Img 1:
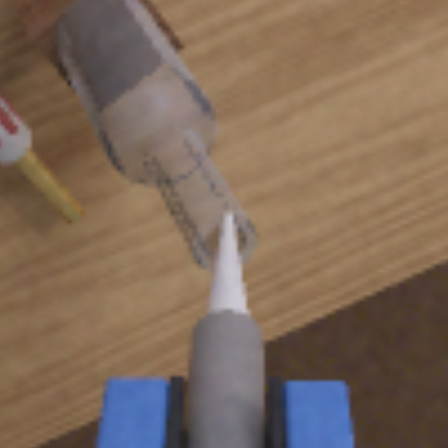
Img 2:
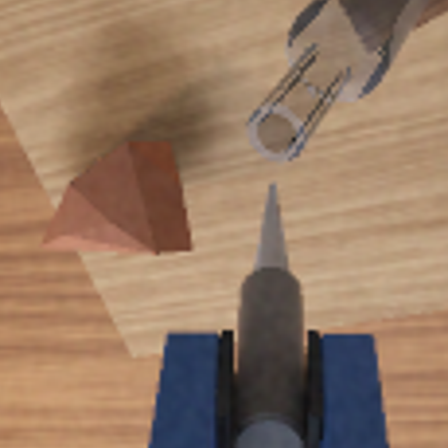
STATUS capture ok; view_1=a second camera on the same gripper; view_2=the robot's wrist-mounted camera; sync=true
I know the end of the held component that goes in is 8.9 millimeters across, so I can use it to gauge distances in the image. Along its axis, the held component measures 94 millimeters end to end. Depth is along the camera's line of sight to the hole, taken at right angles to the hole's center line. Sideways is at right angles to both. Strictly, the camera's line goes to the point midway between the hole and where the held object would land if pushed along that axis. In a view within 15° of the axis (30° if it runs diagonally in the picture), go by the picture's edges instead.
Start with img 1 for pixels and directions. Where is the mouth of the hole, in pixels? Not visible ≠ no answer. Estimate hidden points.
[224, 244]
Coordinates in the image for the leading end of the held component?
[228, 216]
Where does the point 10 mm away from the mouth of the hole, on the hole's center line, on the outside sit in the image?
[237, 266]
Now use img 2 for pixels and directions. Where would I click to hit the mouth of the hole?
[276, 133]
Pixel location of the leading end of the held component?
[272, 185]
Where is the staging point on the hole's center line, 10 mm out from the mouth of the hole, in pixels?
[264, 150]
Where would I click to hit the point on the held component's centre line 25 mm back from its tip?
[271, 237]
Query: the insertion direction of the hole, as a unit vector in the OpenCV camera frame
[0.29, -0.52, 0.80]
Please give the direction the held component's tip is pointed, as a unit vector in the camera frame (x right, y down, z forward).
[0.01, -0.56, 0.83]
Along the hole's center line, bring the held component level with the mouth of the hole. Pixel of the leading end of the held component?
[280, 174]
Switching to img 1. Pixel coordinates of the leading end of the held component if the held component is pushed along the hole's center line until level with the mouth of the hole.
[219, 202]
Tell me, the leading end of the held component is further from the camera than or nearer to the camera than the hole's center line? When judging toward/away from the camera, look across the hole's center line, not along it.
Nearer
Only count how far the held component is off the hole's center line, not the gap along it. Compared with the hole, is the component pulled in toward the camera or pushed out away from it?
Pulled in
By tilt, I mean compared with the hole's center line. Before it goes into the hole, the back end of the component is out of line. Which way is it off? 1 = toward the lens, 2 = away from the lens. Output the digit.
1
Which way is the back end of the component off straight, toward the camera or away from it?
Toward the camera, by 8°.
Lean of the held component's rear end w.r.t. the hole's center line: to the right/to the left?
Left
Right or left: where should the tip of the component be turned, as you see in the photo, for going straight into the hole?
left
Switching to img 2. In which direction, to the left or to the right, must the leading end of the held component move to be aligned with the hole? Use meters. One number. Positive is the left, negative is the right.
0.0011
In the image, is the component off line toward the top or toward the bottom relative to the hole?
Toward the bottom
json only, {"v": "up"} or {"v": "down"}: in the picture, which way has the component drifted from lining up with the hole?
{"v": "down"}
